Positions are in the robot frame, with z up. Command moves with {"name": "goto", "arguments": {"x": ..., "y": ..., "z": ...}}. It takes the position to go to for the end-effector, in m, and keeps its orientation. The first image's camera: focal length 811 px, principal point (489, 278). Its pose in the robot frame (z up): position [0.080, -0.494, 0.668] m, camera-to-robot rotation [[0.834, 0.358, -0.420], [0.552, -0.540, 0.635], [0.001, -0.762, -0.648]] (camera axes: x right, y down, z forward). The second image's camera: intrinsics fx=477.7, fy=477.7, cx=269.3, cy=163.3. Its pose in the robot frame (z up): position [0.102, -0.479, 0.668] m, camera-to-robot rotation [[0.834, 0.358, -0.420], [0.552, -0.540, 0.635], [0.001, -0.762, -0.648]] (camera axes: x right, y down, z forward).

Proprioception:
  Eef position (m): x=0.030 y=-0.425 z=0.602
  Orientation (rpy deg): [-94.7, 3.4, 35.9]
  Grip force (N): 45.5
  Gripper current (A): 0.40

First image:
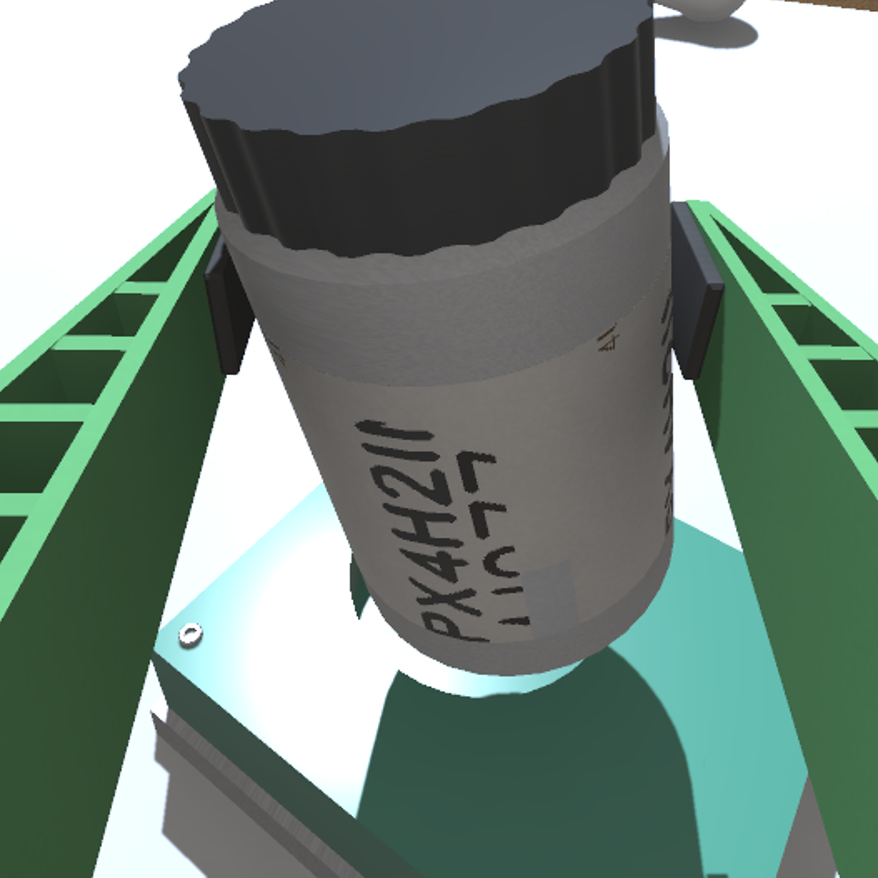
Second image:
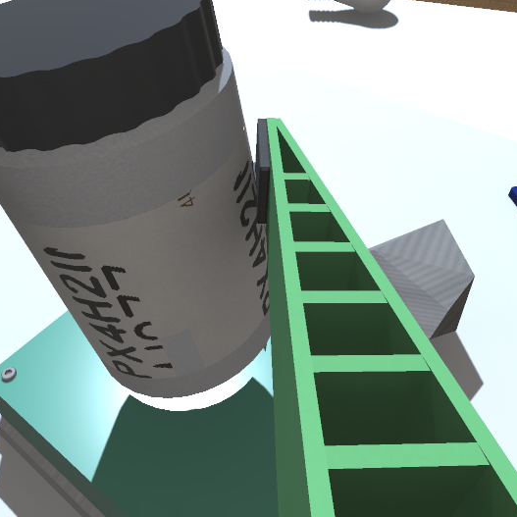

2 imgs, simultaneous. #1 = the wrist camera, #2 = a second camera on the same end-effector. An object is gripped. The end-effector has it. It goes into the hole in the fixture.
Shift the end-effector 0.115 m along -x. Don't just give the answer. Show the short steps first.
Now at x=0.030 y=-0.425 z=0.602
Move by x=-0.115 y=0.000 z=0.000
x: 0.030 - 0.115 = -0.085
y: -0.425 + 0.000 = -0.425
z: 0.602 + 0.000 = 0.602
So: {"name": "goto", "arguments": {"x": -0.085, "y": -0.425, "z": 0.602}}
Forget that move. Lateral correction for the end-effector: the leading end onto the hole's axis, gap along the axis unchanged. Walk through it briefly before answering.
Now at x=0.030 y=-0.425 z=0.602
Move by x=-0.012 y=0.011 z=-0.001
x: 0.030 - 0.012 = 0.018
y: -0.425 + 0.011 = -0.414
z: 0.602 - 0.001 = 0.601
So: {"name": "goto", "arguments": {"x": 0.018, "y": -0.414, "z": 0.601}}
